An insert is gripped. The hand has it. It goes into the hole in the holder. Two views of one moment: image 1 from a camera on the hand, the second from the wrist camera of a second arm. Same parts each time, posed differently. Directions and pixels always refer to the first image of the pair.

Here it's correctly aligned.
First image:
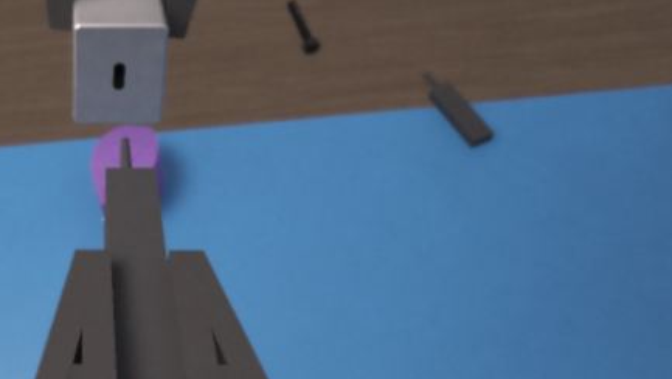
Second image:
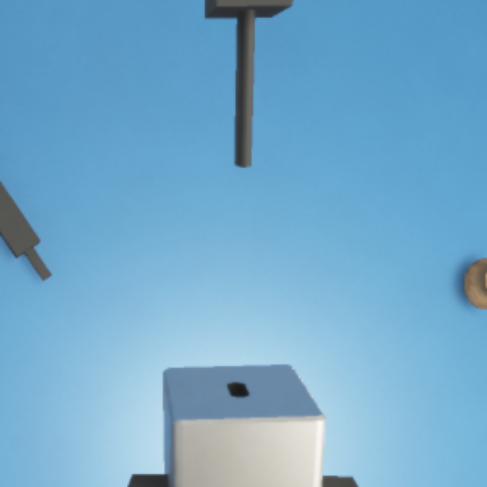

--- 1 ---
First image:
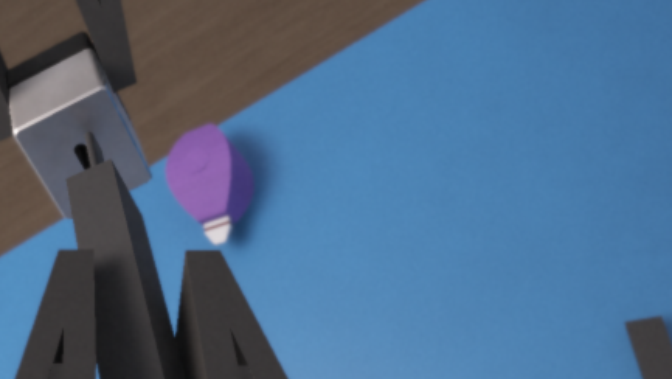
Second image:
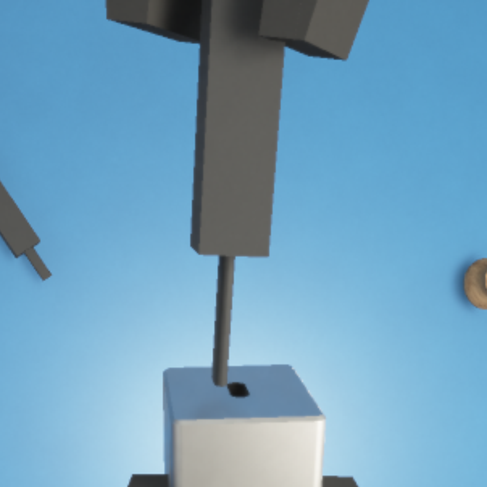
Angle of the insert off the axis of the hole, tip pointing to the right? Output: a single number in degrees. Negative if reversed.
2.3
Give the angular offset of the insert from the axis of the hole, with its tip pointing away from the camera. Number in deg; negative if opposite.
-5.2
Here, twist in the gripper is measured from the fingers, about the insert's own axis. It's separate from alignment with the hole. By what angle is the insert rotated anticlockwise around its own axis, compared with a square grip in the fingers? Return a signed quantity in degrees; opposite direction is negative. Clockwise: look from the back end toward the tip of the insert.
25.4
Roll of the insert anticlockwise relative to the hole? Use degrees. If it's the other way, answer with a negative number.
-0.2
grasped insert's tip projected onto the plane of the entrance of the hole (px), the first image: x=91, y=136

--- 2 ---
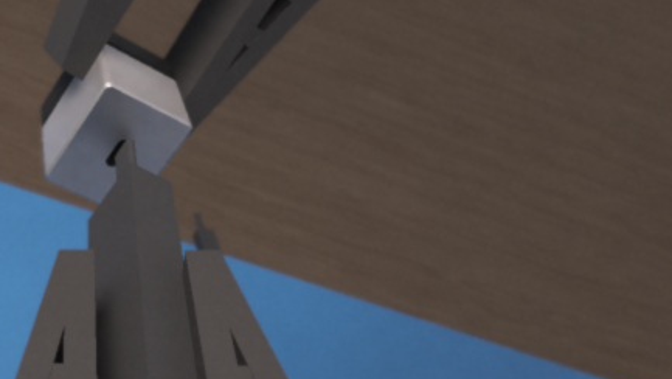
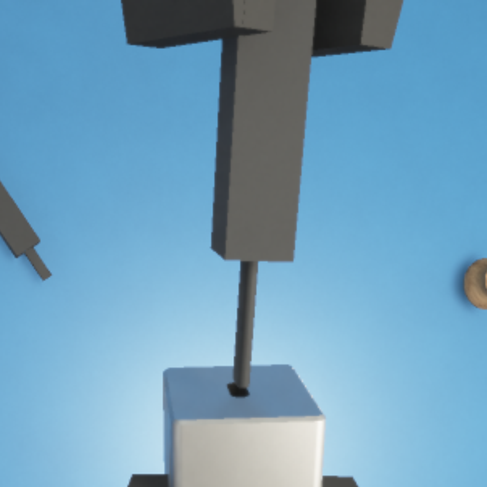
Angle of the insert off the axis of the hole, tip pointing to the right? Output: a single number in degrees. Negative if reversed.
4.4
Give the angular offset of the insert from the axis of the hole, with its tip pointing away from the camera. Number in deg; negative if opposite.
-0.2
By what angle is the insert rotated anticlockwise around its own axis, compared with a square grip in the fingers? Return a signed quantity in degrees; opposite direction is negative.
-29.2
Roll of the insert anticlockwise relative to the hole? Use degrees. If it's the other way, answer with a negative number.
1.2
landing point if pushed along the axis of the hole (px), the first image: x=123, y=144

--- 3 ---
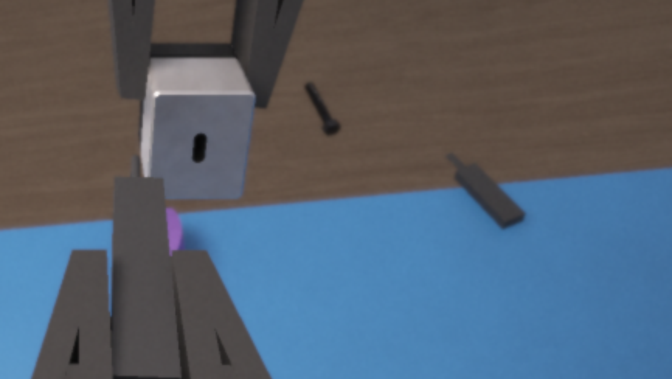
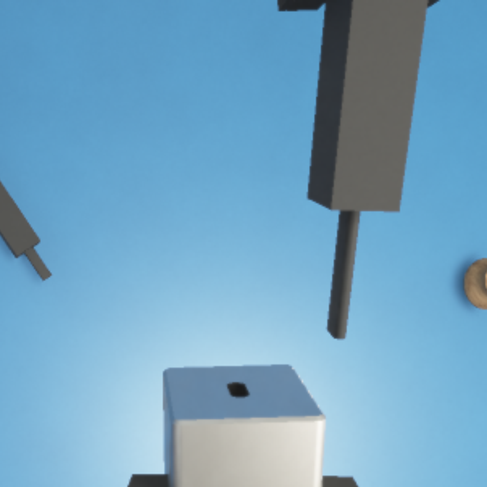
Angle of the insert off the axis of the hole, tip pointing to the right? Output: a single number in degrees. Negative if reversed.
2.6
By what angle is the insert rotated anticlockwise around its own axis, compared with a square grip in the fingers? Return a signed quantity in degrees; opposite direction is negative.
0.0
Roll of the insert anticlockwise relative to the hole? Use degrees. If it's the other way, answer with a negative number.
0.0
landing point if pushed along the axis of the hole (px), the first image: x=132, y=149
